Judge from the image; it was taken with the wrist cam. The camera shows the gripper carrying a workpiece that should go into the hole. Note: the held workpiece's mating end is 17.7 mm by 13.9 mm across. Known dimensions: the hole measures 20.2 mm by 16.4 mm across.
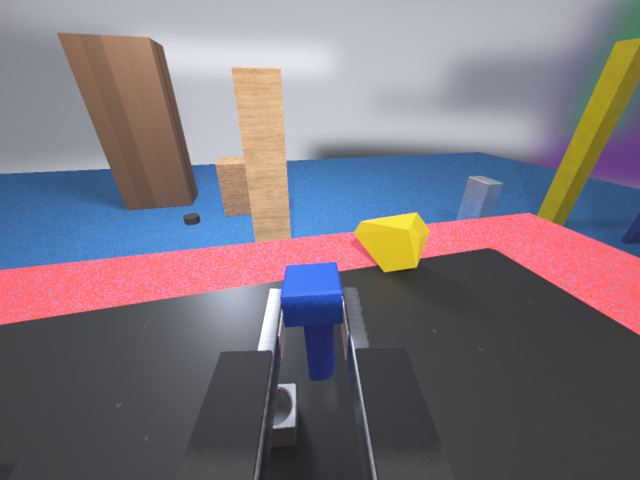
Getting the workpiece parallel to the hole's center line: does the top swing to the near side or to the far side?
near side
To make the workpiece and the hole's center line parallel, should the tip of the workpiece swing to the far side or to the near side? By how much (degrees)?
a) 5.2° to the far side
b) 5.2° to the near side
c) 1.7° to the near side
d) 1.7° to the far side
a
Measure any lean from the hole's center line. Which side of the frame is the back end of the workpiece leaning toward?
Left
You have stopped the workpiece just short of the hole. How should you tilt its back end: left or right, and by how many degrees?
Right, 2.9°
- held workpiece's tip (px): x=319, y=365
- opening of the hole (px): x=274, y=404
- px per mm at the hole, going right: 1.7
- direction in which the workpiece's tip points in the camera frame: [0.06, 0.91, 0.41]
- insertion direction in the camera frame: [0.00, 0.87, 0.49]
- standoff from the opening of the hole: 34.1 mm
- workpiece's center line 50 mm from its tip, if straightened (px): x=319, y=292
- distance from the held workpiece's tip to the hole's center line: 26.3 mm
